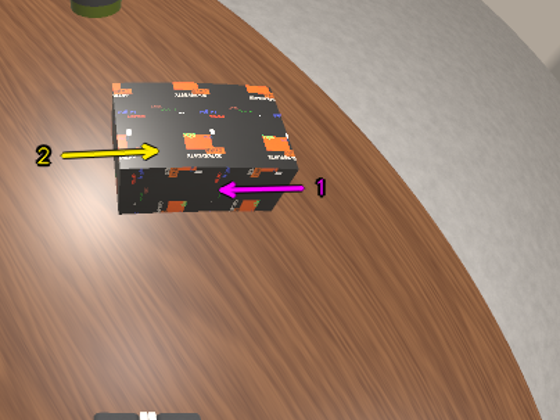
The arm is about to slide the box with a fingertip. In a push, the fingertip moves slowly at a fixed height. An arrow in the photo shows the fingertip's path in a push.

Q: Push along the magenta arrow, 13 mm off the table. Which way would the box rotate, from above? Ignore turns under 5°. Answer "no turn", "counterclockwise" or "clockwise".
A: clockwise
